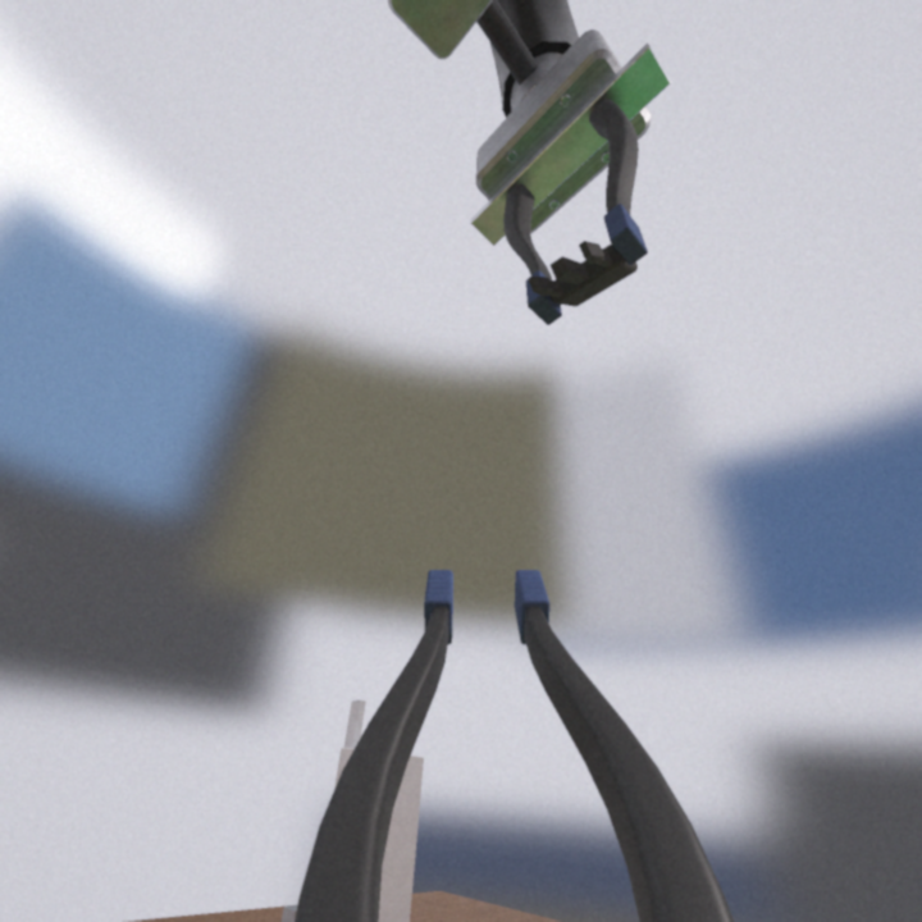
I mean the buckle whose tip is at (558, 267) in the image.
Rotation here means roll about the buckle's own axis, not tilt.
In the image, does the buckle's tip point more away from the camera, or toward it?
Toward
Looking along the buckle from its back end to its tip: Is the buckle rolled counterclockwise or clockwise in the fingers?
Counterclockwise
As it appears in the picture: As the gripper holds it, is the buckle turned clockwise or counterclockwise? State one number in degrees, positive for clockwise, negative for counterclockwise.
6
